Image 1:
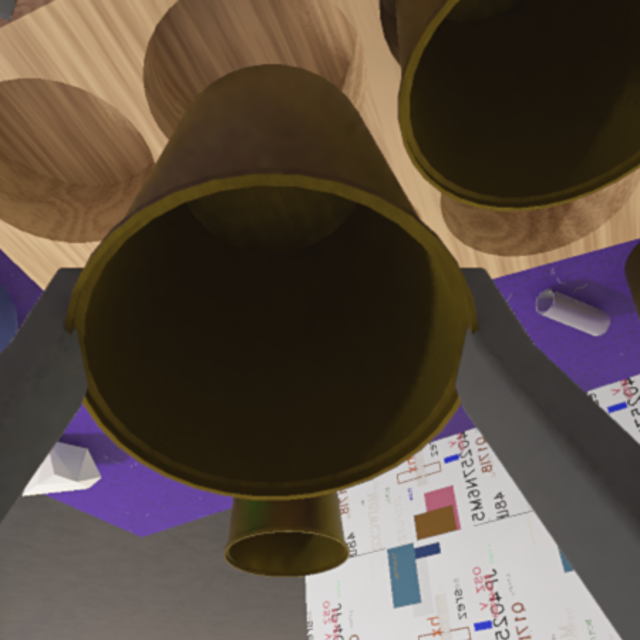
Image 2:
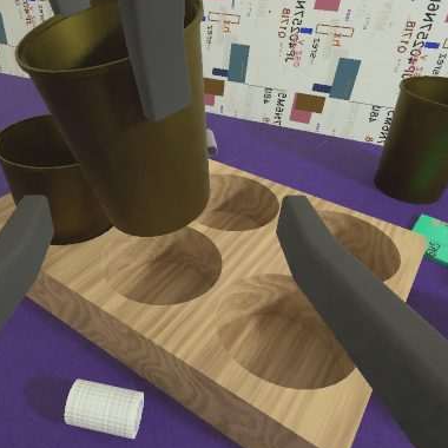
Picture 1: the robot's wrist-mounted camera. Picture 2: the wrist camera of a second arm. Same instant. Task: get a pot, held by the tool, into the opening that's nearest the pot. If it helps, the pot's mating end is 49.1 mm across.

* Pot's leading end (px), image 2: x=157, y=197
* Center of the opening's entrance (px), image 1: x=255, y=89
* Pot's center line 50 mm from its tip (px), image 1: x=271, y=274
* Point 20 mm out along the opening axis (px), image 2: x=161, y=228
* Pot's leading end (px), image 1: x=271, y=167
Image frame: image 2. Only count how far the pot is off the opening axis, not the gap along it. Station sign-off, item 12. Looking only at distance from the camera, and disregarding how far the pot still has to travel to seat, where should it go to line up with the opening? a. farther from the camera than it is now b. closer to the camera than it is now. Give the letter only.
b
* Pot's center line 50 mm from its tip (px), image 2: x=129, y=99
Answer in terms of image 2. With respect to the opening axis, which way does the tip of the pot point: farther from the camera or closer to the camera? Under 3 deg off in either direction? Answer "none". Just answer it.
Farther
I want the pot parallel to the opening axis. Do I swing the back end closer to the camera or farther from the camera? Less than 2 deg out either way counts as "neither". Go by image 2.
Farther
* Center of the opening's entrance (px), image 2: x=161, y=258
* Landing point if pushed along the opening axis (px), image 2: x=156, y=254
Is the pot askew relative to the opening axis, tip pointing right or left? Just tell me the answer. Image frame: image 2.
Right
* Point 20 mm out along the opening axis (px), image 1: x=254, y=131
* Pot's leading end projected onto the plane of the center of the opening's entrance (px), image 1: x=271, y=88
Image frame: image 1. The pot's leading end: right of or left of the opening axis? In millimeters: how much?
Right, 4.3 mm
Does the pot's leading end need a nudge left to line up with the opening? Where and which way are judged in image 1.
Yes
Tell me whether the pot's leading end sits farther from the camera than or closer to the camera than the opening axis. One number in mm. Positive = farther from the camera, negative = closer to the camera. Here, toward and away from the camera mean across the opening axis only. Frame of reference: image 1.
-0.2
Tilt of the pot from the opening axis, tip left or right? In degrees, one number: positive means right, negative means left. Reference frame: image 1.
0
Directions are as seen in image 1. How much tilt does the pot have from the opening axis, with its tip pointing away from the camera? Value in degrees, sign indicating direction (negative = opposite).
15
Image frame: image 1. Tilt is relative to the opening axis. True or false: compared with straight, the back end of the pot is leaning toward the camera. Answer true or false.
true
